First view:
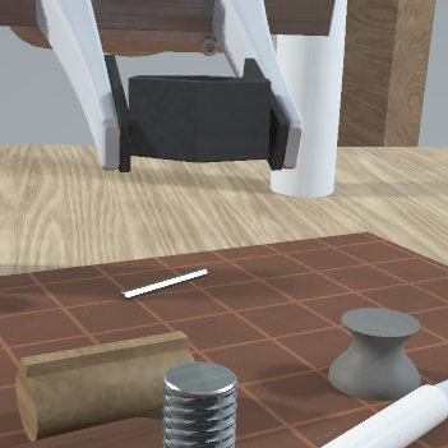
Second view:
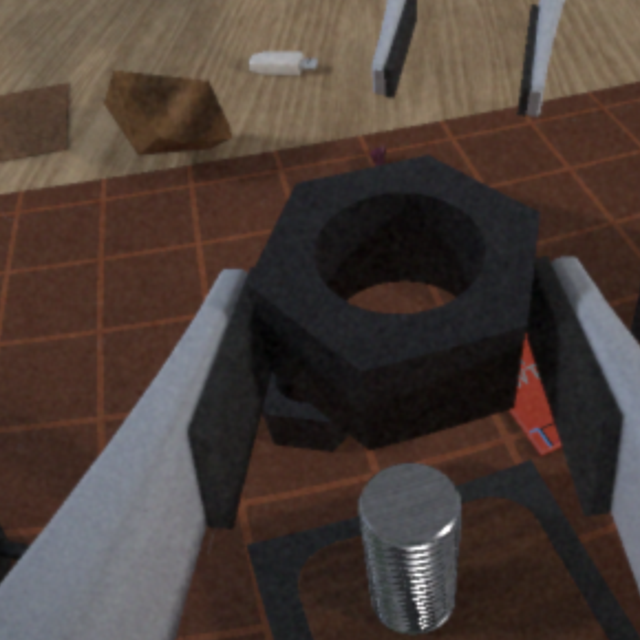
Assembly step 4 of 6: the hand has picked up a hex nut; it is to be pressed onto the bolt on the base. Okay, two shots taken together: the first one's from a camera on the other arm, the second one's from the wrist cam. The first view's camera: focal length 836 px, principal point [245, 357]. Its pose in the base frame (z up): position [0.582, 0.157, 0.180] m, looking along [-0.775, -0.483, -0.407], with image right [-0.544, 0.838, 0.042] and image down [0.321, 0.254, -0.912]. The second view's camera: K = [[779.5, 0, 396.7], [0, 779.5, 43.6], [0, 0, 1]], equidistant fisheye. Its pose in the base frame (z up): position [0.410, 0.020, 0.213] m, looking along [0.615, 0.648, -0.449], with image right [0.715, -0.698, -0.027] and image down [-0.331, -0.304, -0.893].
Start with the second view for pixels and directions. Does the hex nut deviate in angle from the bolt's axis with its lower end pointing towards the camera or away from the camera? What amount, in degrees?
3° away
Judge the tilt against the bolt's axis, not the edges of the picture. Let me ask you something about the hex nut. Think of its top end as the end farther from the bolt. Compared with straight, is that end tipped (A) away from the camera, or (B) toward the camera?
B
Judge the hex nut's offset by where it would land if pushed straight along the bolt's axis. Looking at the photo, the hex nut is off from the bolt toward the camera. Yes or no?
Yes
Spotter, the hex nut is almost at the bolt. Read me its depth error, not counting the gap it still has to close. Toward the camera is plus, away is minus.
+5 mm
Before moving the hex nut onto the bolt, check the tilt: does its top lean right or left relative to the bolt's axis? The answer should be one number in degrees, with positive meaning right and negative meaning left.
0
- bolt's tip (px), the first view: [200, 376]
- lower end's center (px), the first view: [200, 152]
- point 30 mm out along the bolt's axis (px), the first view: [203, 237]
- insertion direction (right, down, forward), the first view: [-0.04, 0.91, 0.41]
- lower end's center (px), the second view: [402, 336]
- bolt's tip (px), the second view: [409, 501]
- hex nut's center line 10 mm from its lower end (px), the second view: [400, 274]
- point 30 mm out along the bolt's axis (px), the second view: [406, 385]
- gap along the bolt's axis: 45 mm
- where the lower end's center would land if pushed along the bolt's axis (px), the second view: [409, 531]
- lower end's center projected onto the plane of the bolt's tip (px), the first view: [196, 365]
